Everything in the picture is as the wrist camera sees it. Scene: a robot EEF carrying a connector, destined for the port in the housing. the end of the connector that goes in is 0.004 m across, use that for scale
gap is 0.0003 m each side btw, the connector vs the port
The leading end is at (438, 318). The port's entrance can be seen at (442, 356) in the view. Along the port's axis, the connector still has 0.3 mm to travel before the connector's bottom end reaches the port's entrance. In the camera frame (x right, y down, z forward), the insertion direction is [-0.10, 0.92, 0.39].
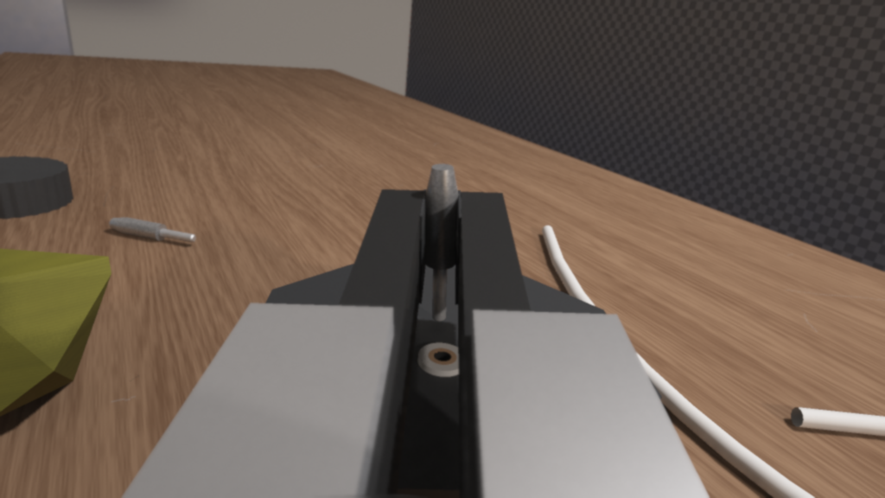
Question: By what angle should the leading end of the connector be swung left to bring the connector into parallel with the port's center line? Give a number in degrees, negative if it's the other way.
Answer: 4.3
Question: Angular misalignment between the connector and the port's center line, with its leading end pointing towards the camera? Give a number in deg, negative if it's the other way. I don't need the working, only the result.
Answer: -2.9
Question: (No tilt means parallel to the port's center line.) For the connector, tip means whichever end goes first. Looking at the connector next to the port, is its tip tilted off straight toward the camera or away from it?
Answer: Its tip is tilted off away from the camera.
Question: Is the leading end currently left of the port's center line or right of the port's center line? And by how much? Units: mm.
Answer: 2.1 mm left
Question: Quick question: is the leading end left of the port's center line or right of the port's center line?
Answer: Left
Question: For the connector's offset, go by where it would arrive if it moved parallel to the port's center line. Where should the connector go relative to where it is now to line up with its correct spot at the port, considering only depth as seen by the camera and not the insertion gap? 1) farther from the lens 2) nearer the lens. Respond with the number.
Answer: 2
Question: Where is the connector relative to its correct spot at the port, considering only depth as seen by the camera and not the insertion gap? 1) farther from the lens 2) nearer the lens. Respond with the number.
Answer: 1
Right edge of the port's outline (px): (451, 357)
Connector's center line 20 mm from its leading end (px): (440, 256)
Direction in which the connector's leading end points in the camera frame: [-0.02, 0.90, 0.43]
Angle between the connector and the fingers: 90.0°
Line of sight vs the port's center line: 55.9°
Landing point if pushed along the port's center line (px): (438, 319)
